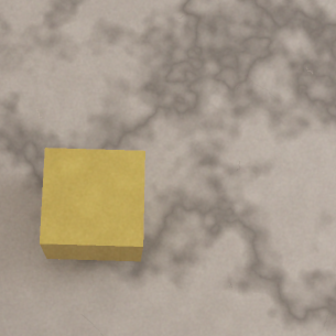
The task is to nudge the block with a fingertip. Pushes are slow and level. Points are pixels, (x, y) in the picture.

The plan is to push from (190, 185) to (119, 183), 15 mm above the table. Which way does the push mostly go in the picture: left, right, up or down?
left

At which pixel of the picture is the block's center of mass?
(94, 206)

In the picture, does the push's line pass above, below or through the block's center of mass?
Above it

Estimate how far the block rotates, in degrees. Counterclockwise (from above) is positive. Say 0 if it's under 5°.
16
